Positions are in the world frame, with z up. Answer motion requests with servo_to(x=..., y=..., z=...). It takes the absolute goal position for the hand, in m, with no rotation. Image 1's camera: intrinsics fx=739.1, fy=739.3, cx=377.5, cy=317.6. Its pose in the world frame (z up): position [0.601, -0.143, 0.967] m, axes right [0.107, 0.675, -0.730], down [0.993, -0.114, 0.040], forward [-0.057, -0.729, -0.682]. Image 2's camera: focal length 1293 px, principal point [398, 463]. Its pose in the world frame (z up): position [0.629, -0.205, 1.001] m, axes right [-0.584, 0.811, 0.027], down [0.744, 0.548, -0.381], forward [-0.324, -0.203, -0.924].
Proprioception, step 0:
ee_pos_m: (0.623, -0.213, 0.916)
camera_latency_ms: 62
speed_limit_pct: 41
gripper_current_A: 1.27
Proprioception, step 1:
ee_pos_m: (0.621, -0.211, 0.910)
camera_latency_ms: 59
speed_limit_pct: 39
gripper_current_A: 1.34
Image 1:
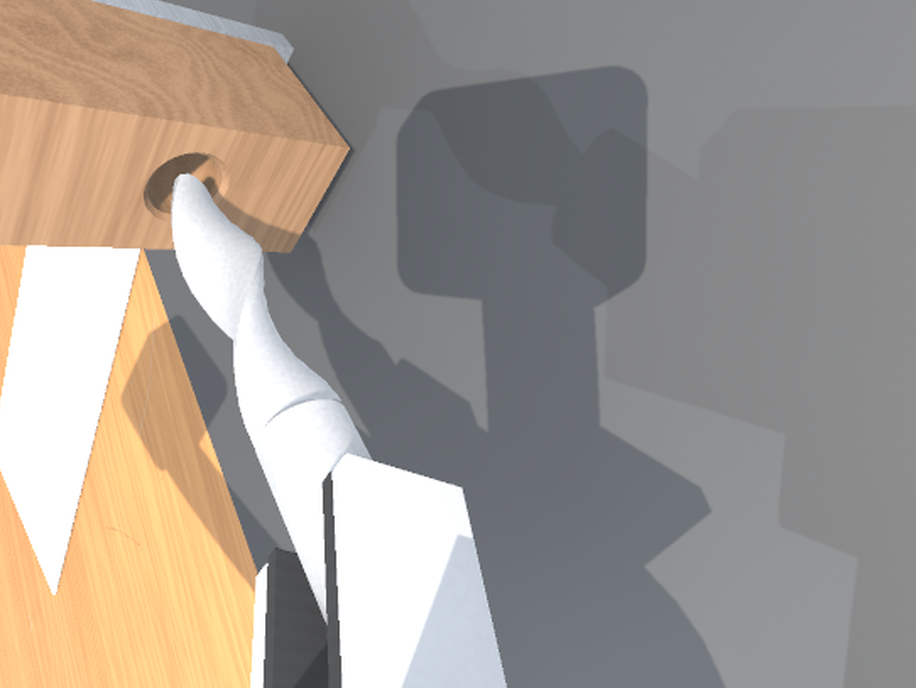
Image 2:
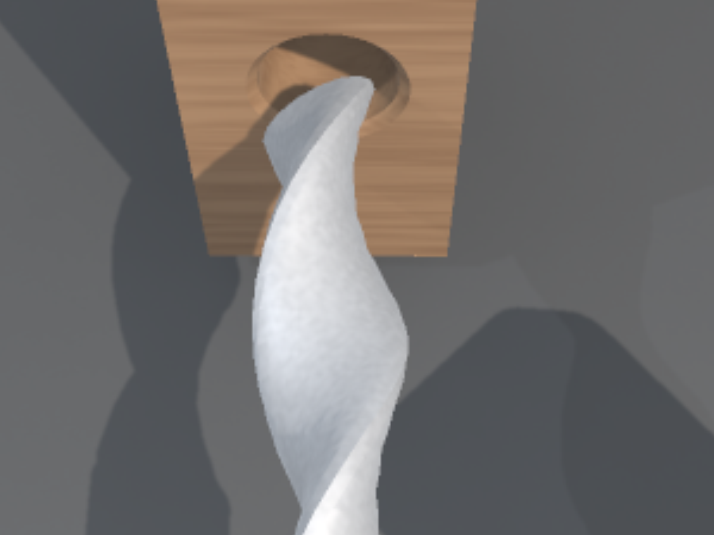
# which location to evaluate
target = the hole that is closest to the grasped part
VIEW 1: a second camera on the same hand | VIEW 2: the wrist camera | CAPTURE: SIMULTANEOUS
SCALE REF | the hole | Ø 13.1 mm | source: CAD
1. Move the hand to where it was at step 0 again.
servo_to(x=0.623, y=-0.213, z=0.916)
